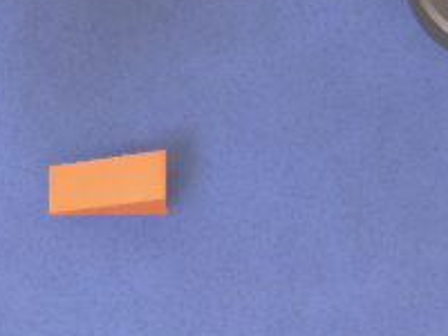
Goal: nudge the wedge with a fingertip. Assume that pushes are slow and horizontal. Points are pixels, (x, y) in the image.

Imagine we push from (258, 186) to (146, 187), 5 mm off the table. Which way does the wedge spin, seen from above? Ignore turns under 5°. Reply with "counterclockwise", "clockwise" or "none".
none
